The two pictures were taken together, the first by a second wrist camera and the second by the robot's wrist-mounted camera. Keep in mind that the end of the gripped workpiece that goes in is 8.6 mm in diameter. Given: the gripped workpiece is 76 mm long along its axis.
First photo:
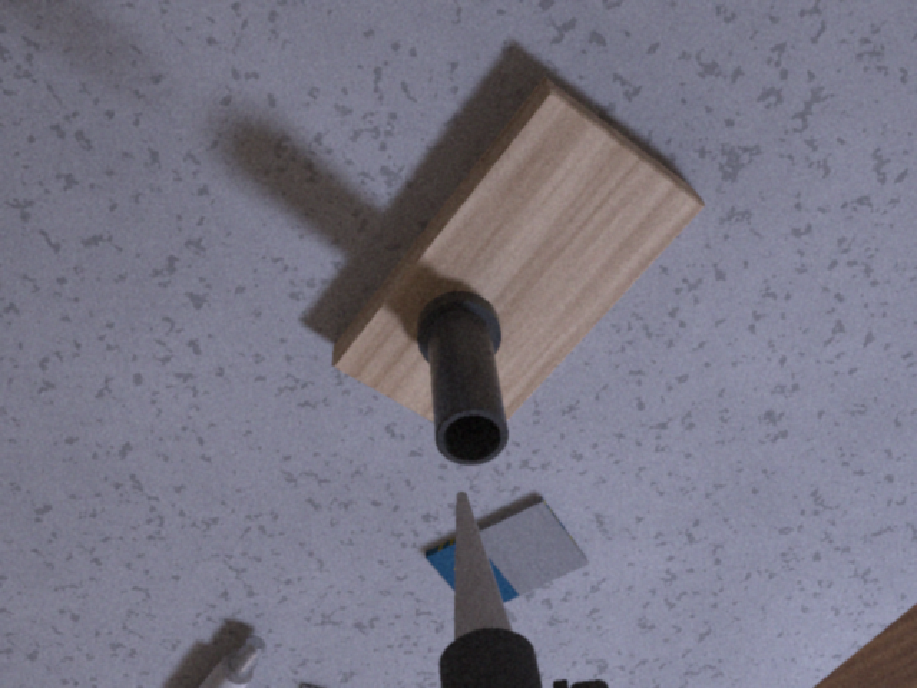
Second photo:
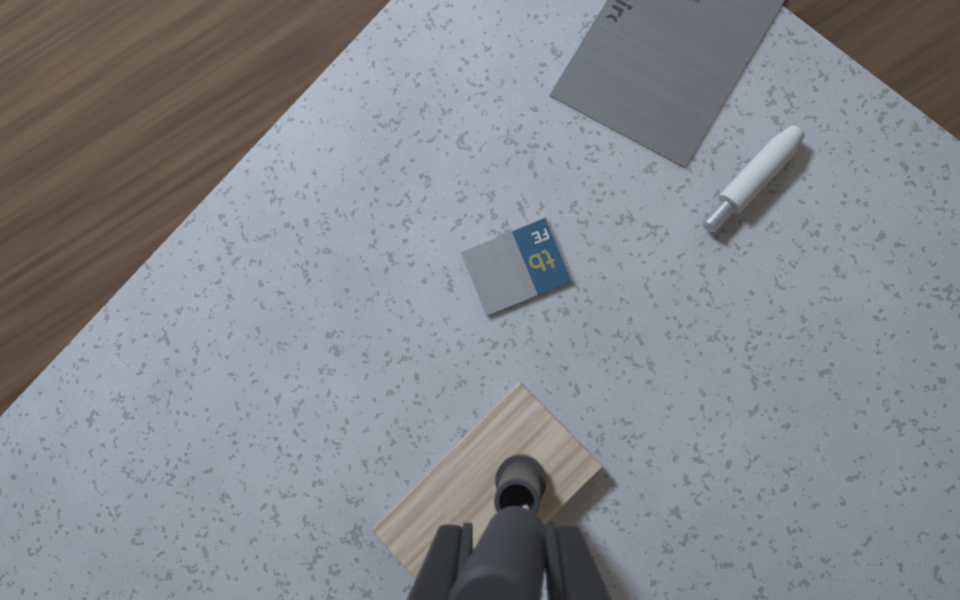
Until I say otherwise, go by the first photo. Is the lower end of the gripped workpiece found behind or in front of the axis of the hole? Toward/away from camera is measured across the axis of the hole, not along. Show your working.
Tip at [461, 495], hole at [472, 438]
Gap along the axis ≈ 12.7 mm
Pushed straight in, it lands at [456, 445]
Its miss has a component of 5.2 px away from the viewer
Scale that way ≈ 4.76 px/mm
Offset = 5.2 / 4.76 = 1.1 mm
Answer: Behind
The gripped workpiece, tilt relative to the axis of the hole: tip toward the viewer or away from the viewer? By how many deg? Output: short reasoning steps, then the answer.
Tip at [461, 495]
30 mm back along its center line: [485, 651]
If it were straight, that would be at [477, 648]
The difference has a component of 3.9 px away from the viewer
At about 5.21 px/mm, that's 3.9 / 5.21 = 0.7 mm
Its tail end leans asin(0.7 / 30) = 1° that way, so its tip points toward the viewer
Answer: 1° toward
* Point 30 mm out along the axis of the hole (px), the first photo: [488, 569]
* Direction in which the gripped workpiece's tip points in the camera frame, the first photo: [-0.10, -0.55, 0.83]
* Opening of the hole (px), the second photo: [516, 502]
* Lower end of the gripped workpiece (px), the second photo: [525, 509]
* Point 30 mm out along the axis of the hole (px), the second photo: [511, 529]
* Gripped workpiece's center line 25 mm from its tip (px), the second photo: [518, 531]
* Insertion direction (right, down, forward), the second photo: [0.10, 0.11, 0.99]
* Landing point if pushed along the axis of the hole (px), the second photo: [526, 498]
